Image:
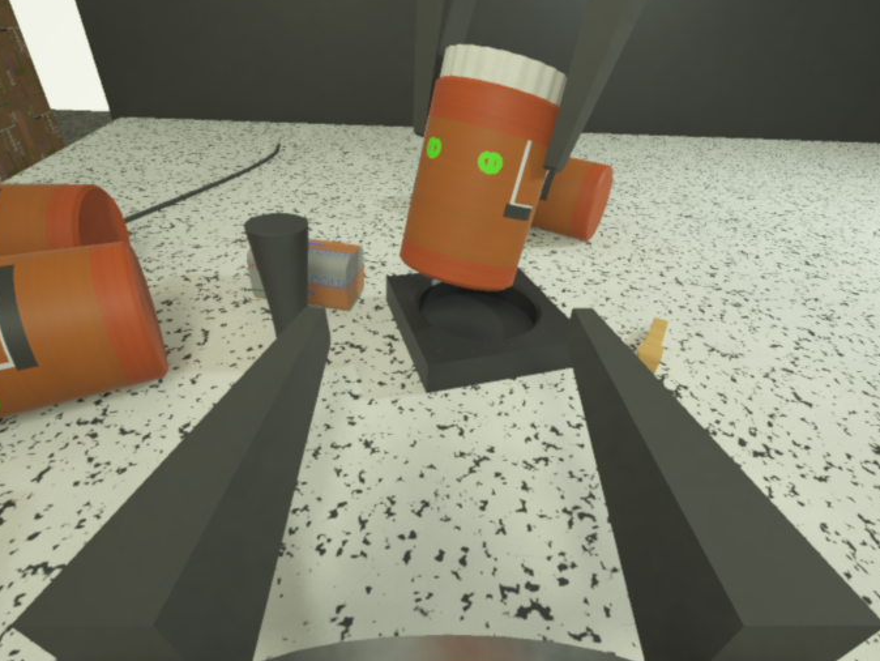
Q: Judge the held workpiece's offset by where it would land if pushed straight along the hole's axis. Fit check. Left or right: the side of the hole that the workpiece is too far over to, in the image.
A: Left
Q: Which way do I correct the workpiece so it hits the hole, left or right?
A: right
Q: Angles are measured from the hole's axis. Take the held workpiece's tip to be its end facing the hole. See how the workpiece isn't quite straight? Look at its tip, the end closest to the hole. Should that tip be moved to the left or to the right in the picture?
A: Right
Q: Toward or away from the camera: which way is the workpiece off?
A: Toward the camera
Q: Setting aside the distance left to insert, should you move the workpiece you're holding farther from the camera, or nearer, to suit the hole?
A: Farther
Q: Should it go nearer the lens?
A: No
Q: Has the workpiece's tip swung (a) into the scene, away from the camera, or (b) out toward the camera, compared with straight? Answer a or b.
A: b
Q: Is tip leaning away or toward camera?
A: toward
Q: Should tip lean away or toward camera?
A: away
